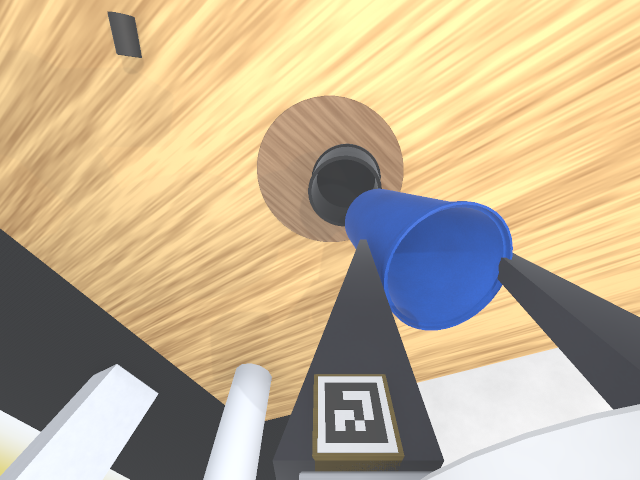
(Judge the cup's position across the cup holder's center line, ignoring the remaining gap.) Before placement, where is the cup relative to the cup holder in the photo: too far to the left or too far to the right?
It's too far to the right.
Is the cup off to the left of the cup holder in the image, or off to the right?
It's off to the right.
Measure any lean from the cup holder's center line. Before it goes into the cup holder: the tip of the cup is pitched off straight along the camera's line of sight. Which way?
Away from the lens
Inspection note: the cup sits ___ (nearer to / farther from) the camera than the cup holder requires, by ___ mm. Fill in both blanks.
Farther from, 16.9 mm
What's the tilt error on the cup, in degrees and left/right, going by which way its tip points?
18° left
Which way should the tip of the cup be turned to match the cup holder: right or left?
Right
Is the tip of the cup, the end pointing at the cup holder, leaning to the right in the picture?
No
